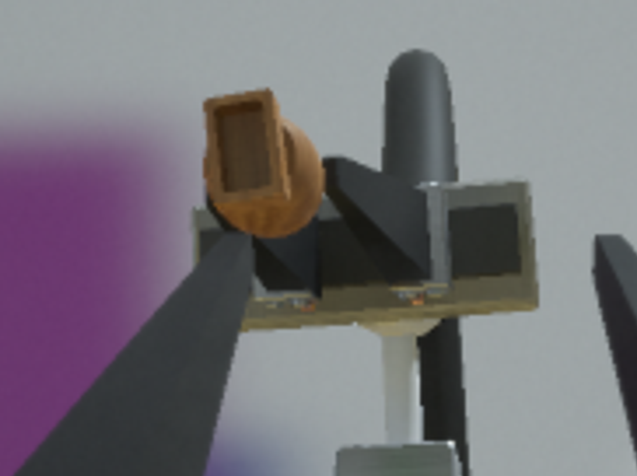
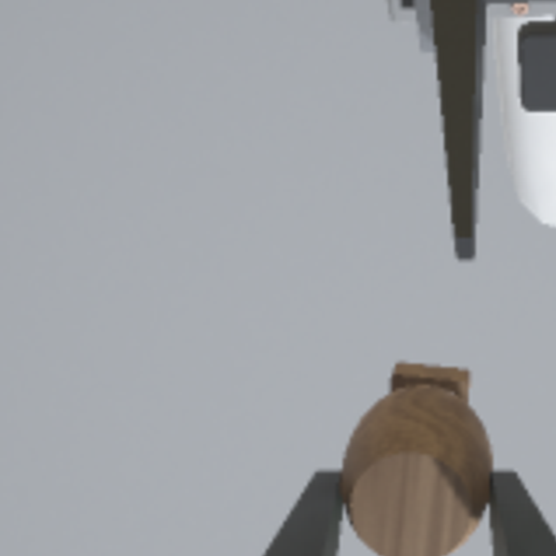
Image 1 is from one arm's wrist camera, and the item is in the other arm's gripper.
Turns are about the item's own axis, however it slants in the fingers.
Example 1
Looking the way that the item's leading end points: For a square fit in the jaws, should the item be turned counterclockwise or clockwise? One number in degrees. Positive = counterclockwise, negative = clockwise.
+5
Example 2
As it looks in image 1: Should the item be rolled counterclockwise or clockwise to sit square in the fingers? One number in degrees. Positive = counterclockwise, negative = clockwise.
-5
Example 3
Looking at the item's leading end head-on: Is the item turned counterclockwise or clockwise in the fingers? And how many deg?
5° counterclockwise
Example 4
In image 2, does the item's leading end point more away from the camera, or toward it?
Away
